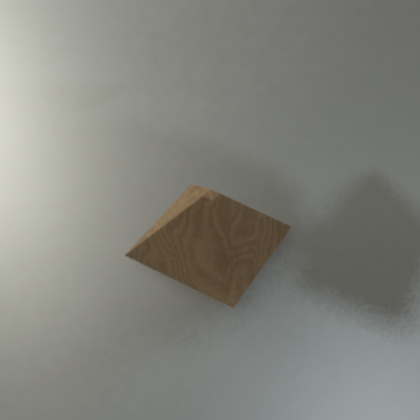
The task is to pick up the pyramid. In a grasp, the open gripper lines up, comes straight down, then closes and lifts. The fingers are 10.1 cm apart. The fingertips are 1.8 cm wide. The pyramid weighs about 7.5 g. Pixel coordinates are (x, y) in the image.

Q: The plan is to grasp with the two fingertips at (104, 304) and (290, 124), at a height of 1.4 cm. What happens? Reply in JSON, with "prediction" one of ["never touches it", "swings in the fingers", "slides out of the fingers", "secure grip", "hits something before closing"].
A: {"prediction": "slides out of the fingers"}
